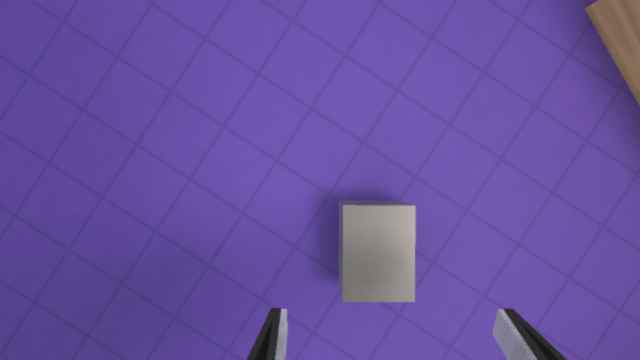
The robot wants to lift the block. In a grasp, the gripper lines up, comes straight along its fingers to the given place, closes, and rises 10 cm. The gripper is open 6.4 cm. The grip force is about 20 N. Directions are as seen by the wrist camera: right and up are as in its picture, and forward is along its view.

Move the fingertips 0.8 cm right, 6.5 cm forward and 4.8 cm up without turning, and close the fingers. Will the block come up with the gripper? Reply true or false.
false

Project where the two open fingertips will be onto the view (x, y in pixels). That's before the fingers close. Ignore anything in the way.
(316, 170) and (448, 171)
